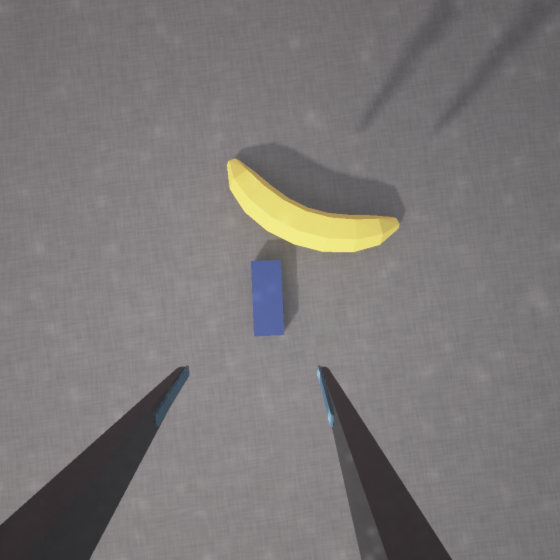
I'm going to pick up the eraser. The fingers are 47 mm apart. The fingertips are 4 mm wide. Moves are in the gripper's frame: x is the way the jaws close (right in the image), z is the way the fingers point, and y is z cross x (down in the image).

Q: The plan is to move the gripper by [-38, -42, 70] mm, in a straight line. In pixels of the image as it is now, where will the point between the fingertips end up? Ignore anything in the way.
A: [201, 242]

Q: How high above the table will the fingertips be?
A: 34 mm

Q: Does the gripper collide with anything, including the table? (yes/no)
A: no

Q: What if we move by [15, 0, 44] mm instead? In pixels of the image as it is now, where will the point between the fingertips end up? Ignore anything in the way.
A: [290, 323]

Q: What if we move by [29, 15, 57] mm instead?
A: [312, 339]

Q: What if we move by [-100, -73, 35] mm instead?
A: [31, 176]

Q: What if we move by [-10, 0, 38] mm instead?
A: [242, 328]
